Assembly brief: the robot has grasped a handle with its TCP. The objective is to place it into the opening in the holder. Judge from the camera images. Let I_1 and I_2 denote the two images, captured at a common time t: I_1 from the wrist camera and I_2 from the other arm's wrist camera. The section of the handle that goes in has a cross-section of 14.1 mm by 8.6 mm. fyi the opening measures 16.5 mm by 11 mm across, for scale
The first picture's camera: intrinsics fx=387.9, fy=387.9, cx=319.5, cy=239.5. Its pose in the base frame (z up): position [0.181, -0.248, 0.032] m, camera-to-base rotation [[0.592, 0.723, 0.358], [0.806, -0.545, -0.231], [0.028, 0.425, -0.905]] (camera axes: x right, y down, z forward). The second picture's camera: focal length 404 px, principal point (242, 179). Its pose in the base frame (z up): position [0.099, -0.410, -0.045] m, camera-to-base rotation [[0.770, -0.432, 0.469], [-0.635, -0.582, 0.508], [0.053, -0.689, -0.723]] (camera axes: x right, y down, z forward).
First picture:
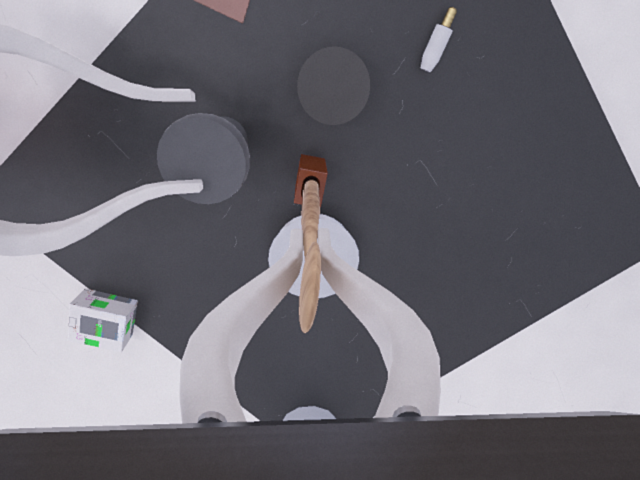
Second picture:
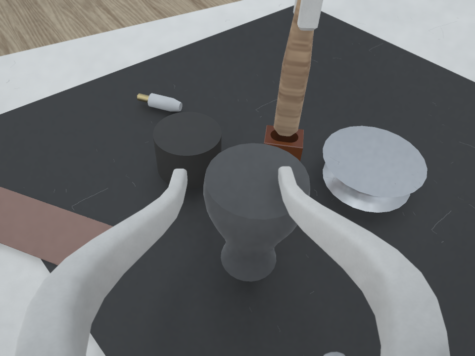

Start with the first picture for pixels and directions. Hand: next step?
It's lined up and straight, so slide it straight in.
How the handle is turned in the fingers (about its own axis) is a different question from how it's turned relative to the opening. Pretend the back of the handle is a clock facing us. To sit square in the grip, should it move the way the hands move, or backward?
It should move backward, 12°.
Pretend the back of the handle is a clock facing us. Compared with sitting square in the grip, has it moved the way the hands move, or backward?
It has moved the way the hands move, 12°.
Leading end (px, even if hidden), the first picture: (310, 189)
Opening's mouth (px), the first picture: (310, 188)
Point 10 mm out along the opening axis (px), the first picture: (310, 193)
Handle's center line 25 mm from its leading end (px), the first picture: (310, 203)
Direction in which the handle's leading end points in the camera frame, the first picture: [-0.02, -0.42, 0.91]
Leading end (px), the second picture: (284, 133)
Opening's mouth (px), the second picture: (284, 135)
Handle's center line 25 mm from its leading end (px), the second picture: (290, 97)
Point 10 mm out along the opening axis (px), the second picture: (286, 122)
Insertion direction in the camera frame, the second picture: [-0.05, 0.69, 0.72]
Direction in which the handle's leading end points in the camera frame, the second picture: [-0.05, 0.68, 0.73]
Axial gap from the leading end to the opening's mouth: 2.0 mm
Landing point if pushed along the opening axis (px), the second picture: (284, 135)
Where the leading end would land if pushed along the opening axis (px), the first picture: (310, 188)
